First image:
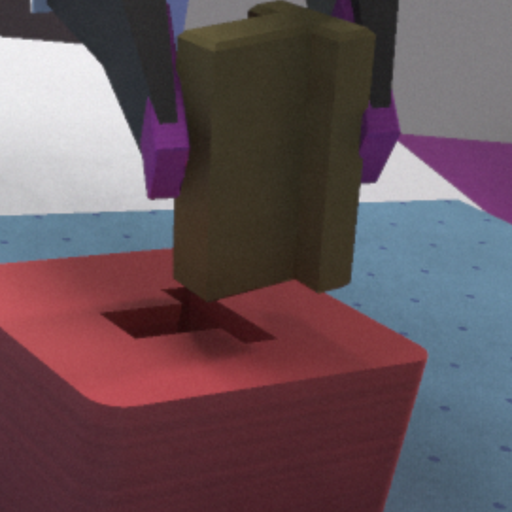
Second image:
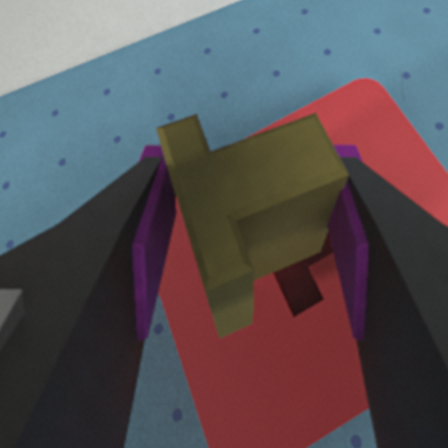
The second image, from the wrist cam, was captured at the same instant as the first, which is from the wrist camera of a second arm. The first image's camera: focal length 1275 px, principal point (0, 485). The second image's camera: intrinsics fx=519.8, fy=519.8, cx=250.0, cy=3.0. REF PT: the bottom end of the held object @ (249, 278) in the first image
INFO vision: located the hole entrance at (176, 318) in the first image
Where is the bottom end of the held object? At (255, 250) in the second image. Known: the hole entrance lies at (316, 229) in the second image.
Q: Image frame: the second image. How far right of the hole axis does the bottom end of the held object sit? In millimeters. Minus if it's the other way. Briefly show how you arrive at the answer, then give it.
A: Leading end at (255, 250), hole at (316, 229)
Gap along the axis ≈ 7.6 mm
Pushed straight in, it lands at (260, 256)
Its miss has a component of 57.0 px left
Scale that way ≈ 3.81 px/mm
Offset = 57.0 / 3.81 = 15.0 mm
=> -15.0
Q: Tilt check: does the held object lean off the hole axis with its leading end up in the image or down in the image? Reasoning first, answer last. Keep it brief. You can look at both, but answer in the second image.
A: Leading end at (255, 250)
50 mm back along its center line: (257, 170)
If it were straight, that would be at (210, 189)
The difference has a component of 18.1 px up in the image
At about 5.81 px/mm, that's 18.1 / 5.81 = 3.1 mm
Its upper end leans asin(3.1 / 50) = 4° that way, so its leading end points down in the image
=> Down
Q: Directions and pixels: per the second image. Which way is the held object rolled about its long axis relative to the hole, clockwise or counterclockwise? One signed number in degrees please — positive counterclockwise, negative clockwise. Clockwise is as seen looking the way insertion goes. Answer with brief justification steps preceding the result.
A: Across its leading end, its midline runs from (204, 271) to (304, 229)
Matched to the hole, that would run from (205, 275) to (302, 226)
So it's rolled about 4° clockwise
=> -4
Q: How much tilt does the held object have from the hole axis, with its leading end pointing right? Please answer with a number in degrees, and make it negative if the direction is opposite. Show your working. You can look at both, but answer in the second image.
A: Leading end at (255, 250)
50 mm back along its center line: (257, 170)
If it were straight, that would be at (210, 189)
The difference has a component of 45.6 px right
At about 5.68 px/mm, that's 45.6 / 5.68 = 8.0 mm
Its upper end leans asin(8.0 / 50) = 9° that way, so its leading end points left
=> -9
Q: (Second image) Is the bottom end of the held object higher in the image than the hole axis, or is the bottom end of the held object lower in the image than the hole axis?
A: Lower
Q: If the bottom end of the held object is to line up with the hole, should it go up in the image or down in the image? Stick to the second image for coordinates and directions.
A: Up
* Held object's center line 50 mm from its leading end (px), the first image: (262, 30)
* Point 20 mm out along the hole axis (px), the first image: (193, 224)
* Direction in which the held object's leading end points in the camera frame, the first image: [0.06, 0.83, 0.55]
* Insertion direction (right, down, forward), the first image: [-0.10, 0.86, 0.49]
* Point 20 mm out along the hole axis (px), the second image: (310, 209)
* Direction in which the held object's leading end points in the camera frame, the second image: [0.00, 0.64, 0.77]
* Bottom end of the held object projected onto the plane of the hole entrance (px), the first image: (241, 312)
